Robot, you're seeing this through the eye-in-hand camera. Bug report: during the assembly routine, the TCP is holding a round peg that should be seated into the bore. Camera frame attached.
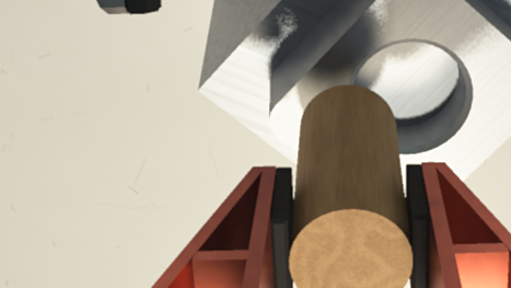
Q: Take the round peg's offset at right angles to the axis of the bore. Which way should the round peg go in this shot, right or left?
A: It should go right.
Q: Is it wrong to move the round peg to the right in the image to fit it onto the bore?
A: No
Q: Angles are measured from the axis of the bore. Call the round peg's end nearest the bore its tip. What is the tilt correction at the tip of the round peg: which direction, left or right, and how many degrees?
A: Left, 3°
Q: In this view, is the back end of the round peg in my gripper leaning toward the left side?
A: Yes
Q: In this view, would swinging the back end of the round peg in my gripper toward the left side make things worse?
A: Yes
